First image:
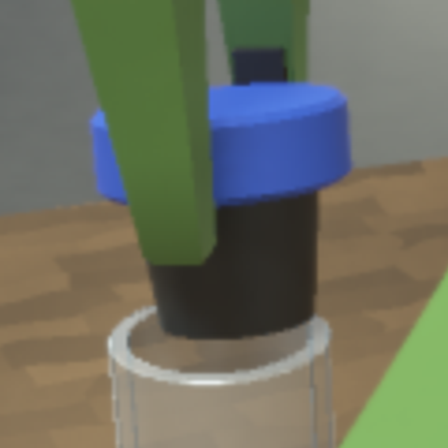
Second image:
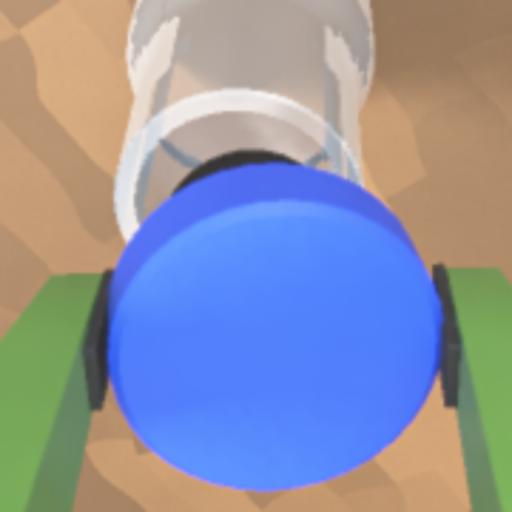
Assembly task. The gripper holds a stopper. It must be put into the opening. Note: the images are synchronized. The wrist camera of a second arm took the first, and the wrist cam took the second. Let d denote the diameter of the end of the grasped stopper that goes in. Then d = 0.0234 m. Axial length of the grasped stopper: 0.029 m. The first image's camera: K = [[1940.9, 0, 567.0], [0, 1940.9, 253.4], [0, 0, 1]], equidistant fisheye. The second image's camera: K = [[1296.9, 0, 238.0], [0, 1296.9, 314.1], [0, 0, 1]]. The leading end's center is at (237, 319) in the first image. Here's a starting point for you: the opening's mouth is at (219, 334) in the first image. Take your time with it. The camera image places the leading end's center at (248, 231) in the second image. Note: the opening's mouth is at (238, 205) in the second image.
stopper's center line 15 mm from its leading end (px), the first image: (227, 206)
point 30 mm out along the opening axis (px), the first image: (208, 113)
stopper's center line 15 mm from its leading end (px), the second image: (263, 293)
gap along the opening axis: 1.8 mm
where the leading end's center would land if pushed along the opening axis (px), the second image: (249, 222)
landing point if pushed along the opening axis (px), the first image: (238, 332)
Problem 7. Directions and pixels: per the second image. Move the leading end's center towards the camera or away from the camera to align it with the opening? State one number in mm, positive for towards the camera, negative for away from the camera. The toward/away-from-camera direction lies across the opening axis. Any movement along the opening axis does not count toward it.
+2.2
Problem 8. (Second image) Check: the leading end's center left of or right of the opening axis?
right
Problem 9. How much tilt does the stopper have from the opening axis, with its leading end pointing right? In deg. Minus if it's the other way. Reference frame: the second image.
-7
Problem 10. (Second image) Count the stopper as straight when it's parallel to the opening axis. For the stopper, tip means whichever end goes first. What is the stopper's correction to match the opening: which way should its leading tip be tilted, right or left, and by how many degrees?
Right, 7 degrees
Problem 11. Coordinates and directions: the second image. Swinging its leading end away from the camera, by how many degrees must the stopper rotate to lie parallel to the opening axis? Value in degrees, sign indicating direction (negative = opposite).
-6
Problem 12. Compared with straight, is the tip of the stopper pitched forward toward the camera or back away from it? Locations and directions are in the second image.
The tip is pitched back away from the camera.
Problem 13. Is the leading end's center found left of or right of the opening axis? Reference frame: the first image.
right
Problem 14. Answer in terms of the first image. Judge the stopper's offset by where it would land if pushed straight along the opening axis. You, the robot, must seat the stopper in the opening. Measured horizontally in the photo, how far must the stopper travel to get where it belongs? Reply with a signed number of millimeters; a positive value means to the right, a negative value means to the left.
-2.5 mm
